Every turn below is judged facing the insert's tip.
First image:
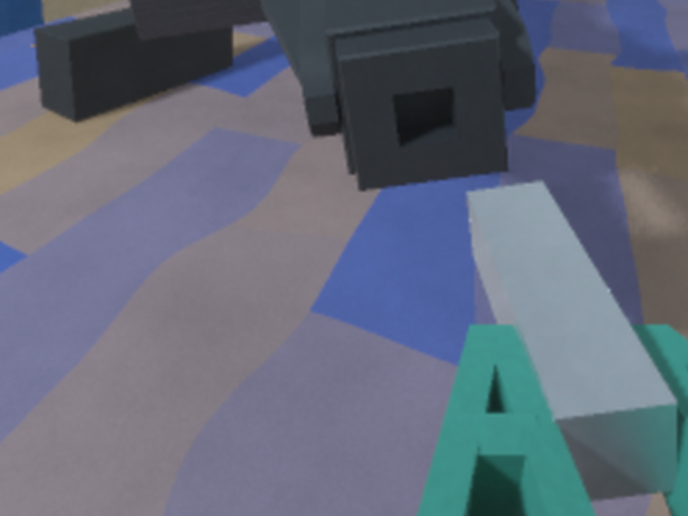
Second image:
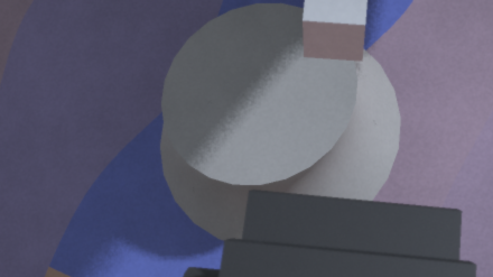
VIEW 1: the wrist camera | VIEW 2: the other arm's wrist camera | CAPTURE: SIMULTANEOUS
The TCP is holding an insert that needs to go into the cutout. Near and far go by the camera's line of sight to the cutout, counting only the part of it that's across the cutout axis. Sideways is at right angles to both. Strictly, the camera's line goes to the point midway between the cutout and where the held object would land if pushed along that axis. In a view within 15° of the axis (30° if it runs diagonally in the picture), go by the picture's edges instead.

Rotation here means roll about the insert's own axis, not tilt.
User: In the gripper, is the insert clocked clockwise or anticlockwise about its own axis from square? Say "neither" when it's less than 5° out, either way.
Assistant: Clockwise
